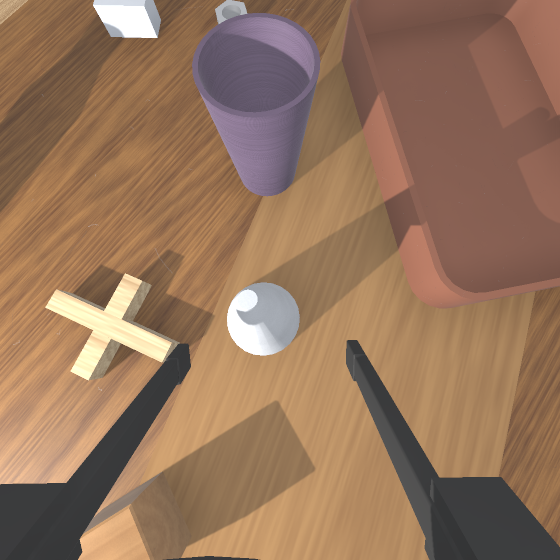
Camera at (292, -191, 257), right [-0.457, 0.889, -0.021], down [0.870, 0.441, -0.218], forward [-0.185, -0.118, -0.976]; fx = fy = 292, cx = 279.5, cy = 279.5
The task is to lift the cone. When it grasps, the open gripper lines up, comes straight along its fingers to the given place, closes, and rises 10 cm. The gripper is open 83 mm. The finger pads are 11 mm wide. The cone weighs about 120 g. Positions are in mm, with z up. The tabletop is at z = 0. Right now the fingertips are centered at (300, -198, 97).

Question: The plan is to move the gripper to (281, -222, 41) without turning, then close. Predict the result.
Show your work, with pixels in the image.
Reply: Open fingertips: (199, 314) and (311, 311)
Their height above the table: 41 mm
Way in: clear.
The fingers overlap it by 40 mm from their tips.
Width at the pads: 42 mm
Once gripped, the pads press on it about 15° from head-on.
Weight: about 120 g
Center of mass: (260, 314)
The pads can hold that.
Answer: It's held firmly, and lifts cleanly.

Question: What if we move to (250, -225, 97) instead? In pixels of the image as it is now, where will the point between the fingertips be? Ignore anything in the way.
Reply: (267, 251)

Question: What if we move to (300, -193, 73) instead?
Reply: (277, 356)

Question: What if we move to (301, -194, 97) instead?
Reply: (273, 359)

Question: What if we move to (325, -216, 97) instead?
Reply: (215, 381)

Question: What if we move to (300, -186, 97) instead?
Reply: (288, 365)

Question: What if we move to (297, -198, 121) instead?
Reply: (267, 349)

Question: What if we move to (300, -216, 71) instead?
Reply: (244, 339)
